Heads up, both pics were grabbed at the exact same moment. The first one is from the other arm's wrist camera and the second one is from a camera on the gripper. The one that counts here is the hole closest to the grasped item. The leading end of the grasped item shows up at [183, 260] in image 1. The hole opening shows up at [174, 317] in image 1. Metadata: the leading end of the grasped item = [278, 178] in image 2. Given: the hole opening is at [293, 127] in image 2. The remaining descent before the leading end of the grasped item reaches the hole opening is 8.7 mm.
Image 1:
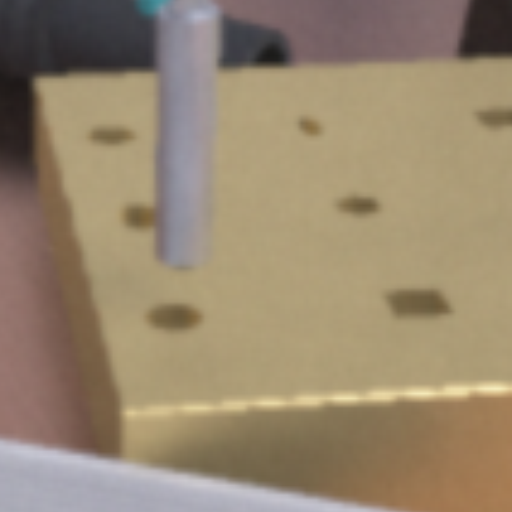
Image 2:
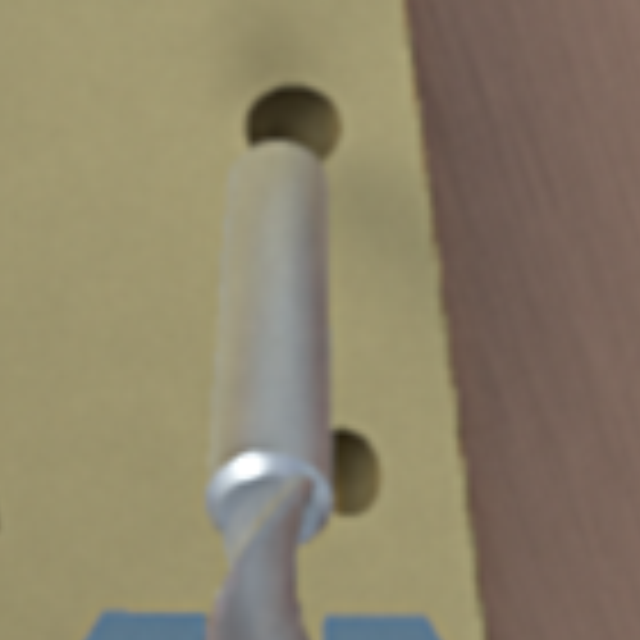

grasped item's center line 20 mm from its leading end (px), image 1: [186, 112]
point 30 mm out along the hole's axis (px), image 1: [177, 102]
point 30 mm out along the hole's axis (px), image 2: [291, 376]
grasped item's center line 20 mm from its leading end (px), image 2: [273, 360]
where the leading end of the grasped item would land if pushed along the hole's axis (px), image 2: [279, 116]
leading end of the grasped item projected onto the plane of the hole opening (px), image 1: [182, 320]

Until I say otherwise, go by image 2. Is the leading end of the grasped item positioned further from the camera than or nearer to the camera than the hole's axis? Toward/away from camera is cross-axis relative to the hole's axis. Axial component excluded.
nearer

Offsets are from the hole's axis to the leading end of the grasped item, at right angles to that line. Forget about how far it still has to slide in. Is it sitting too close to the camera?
Yes

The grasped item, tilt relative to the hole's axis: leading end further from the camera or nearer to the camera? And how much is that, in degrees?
2 deg nearer

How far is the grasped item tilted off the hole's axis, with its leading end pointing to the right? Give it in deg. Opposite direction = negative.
0
